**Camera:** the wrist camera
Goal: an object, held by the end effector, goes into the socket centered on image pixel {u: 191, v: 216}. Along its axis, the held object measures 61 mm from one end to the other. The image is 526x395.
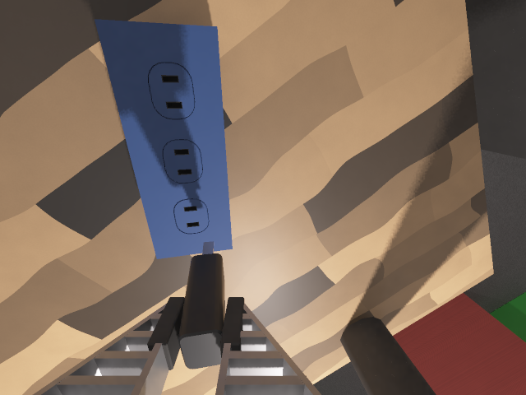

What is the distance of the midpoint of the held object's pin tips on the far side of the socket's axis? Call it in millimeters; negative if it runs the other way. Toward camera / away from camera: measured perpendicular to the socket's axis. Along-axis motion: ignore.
12.0
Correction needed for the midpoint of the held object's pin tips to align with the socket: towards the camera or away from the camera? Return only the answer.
towards
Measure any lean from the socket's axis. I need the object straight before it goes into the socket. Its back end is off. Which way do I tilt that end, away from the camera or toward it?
Toward the camera.
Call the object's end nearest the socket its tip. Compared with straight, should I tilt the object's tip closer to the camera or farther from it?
Farther from the camera.
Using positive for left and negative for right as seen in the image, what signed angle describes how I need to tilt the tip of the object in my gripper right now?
2°
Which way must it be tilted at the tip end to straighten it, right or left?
left
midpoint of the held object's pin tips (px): (209,250)
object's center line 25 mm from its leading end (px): (207,280)
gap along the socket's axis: 21.0 mm
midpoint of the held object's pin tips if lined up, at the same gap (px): (189,234)
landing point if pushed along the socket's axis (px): (209,231)
